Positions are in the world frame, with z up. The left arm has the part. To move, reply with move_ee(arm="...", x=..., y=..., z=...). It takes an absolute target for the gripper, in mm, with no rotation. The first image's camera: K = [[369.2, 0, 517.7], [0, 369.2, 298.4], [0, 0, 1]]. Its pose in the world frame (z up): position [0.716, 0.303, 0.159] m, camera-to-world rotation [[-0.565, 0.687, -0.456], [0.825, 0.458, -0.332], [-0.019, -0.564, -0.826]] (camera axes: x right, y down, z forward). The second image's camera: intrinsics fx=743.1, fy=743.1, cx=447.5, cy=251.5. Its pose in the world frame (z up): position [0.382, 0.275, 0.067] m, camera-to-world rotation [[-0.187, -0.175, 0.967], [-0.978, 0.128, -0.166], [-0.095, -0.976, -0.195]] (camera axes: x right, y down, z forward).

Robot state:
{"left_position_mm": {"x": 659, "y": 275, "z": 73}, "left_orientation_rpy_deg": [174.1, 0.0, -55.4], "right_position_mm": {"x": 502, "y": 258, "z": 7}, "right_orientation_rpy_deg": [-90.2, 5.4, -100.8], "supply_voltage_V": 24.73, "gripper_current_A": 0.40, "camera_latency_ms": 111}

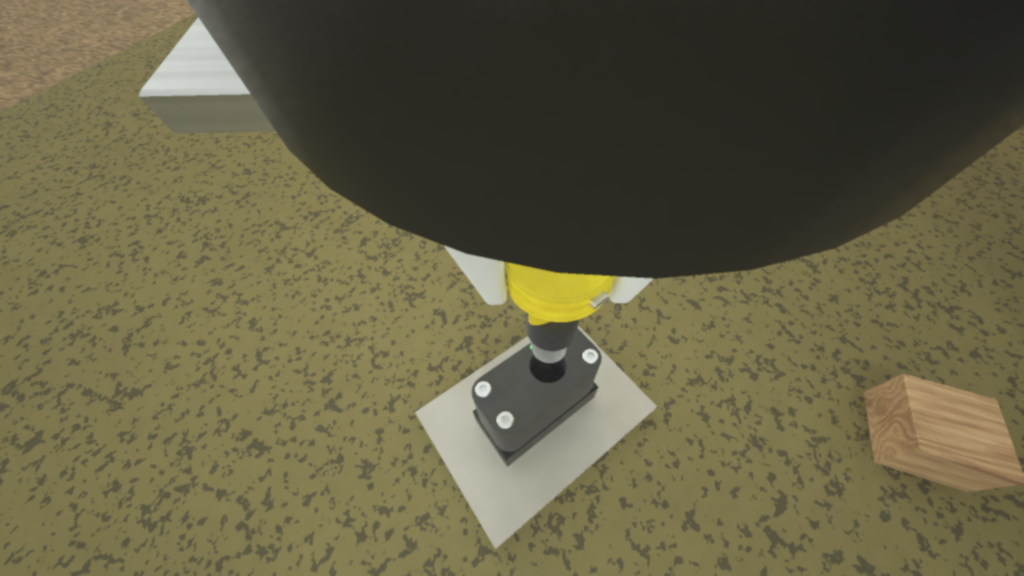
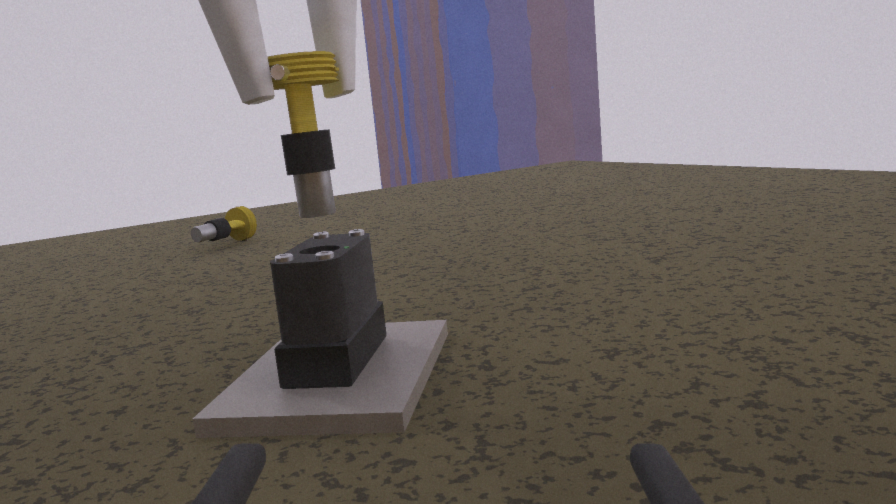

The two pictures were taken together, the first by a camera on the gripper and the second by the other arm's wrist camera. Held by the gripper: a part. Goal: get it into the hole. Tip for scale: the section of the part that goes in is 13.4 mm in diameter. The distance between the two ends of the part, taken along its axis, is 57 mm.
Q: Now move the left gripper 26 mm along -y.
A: move_ee(arm="left", x=659, y=249, z=73)

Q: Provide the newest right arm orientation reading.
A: [-90.2, 5.4, -100.8]
